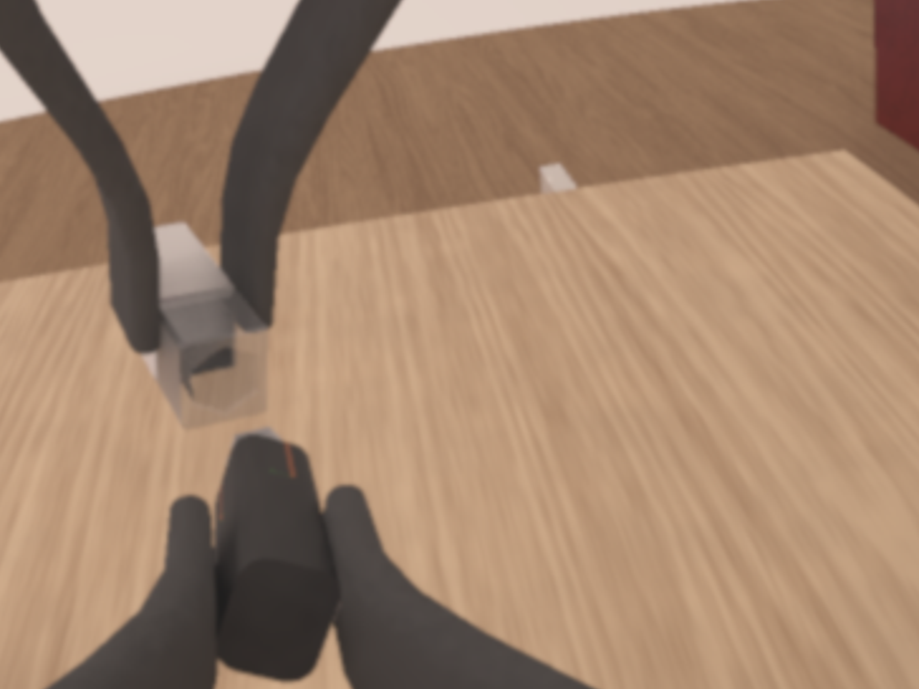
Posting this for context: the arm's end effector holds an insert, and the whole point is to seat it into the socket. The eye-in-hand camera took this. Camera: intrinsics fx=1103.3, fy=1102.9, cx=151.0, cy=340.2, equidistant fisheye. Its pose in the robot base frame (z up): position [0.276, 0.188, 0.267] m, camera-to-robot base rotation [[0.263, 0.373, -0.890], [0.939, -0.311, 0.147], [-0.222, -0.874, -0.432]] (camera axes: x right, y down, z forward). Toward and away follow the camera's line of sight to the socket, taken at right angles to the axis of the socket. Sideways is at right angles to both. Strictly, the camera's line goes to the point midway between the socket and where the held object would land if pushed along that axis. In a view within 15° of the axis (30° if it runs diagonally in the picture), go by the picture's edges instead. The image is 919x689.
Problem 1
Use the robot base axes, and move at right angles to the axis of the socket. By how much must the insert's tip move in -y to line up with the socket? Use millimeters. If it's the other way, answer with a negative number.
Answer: 0
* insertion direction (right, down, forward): [-0.29, -0.49, 0.82]
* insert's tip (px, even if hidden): (258, 455)
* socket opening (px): (225, 380)

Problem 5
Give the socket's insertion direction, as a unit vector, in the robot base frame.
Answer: [-0.99, 0.00, 0.13]

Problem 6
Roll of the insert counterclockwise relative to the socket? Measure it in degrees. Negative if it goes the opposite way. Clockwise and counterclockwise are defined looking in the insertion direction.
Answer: -19

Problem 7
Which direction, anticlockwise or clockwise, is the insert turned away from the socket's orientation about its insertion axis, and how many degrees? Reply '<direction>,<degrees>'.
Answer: clockwise,19

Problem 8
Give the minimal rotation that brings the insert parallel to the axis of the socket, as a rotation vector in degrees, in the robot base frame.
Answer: [2, 21, 15]
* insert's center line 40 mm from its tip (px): (273, 579)

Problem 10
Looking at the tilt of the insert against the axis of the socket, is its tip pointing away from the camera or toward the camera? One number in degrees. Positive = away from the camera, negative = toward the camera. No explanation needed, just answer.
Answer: 25

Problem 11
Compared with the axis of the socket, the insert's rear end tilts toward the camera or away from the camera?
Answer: toward
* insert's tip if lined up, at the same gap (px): (256, 428)
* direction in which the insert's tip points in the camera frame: [0.05, -0.24, 0.97]
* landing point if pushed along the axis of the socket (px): (228, 407)

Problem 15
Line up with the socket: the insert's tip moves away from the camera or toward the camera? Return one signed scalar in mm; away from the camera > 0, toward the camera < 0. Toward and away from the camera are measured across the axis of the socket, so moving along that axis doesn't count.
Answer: -4
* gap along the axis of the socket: 13 mm

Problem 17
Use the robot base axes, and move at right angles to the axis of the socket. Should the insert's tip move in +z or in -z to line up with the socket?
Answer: +z
